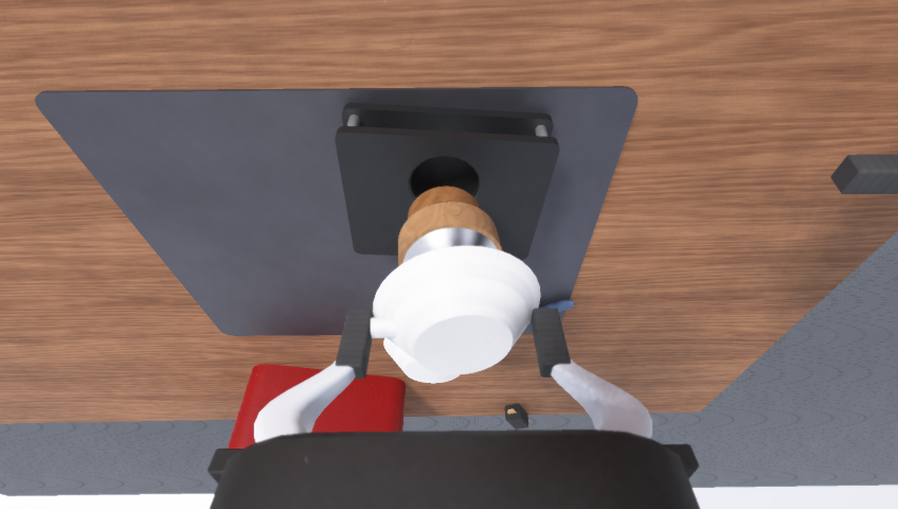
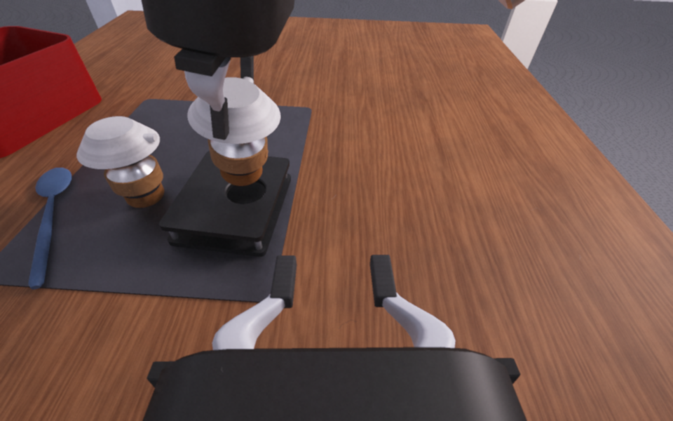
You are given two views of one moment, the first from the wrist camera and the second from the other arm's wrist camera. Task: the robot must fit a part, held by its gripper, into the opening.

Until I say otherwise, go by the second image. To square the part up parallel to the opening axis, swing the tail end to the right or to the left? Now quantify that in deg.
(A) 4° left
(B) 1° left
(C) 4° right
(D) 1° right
A

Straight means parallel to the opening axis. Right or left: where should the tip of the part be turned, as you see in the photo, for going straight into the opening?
right

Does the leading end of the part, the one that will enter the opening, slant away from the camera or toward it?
away

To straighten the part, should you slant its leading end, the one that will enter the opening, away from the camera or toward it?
toward

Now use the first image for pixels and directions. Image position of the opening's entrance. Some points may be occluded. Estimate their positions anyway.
[444, 186]

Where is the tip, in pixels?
[444, 215]

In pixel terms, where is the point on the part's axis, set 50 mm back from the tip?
[456, 301]

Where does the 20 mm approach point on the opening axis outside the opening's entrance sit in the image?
[444, 217]

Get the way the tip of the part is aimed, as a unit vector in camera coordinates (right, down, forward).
[-0.11, -0.68, 0.73]

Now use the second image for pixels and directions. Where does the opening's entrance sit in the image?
[245, 189]

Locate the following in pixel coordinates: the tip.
[241, 171]

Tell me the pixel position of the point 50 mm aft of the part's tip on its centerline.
[235, 117]

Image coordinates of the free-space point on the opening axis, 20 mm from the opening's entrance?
[241, 170]

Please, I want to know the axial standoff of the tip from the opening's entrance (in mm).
18.8 mm

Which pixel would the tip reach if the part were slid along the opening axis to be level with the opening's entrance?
[245, 189]

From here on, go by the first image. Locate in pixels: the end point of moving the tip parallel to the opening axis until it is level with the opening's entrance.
[444, 186]
